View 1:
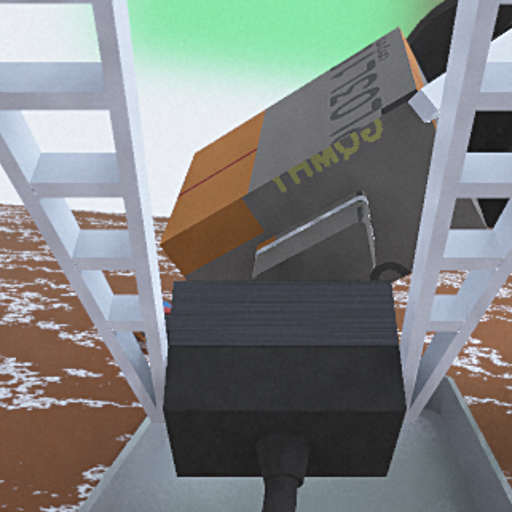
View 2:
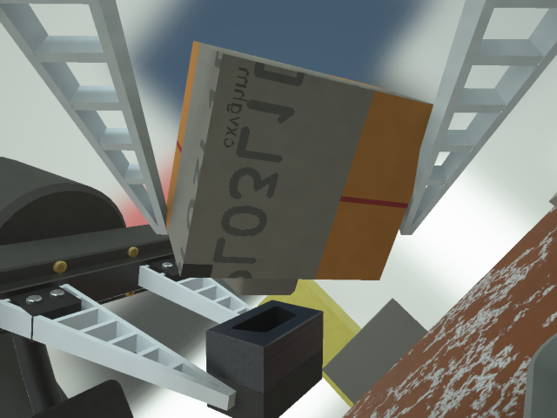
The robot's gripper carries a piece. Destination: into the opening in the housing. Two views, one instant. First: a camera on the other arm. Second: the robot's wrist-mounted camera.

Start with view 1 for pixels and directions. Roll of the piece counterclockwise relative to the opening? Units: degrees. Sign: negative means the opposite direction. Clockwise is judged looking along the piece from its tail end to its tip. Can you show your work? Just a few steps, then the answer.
Across its tip, its midline runs from (269, 296) to (374, 242)
Matched to the opening, that would run from (259, 267) to (381, 273)
So it's rolled about 33° clockwise
Final answer: -33
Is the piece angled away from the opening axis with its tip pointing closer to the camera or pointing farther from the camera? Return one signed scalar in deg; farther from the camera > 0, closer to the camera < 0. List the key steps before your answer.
Tip at (320, 270)
50 mm back along its center line: (323, 164)
If it were straight, that would be at (310, 94)
The difference has a component of 61.6 px farther from the camera
At about 3.66 px/mm, that's 61.6 / 3.66 = 16.8 mm
Its tail end leans asin(16.8 / 50) = 20° that way, so its tip points closer to the camera
Final answer: -20
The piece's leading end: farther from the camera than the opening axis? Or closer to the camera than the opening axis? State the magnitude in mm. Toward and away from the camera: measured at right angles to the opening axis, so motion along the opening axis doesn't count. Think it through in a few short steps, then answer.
View 1: tip at (320, 270), opening at (281, 320)
View 2: tip at (261, 285), opening at (268, 319)
Let g be the gap along the axis, d the offset away from view 1's camera, and s the offset to the right in view 1
s ≈ 7.0 mm
In view 1 it looks 8.8 mm out along the axis: 0.79 g - 0.61 d + 0.02 s = 8.8
In view 2 it looks -2.1 mm across the axis (right is positive): 0.78 d - 0.63 s = -2.1
Solving: g = 13.2 mm, d = 3.0 mm
Final answer: Farther, 3.0 mm
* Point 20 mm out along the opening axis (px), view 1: (279, 233)
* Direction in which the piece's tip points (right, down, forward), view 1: [-0.07, 0.60, -0.79]
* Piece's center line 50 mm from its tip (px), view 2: (306, 116)
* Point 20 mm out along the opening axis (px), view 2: (268, 256)
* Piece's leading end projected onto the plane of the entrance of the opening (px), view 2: (261, 328)
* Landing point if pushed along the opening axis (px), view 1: (323, 329)
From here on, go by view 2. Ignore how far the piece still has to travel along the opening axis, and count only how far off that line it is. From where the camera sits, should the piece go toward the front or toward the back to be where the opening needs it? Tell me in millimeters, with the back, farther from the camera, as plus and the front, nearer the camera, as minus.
+7.3 mm
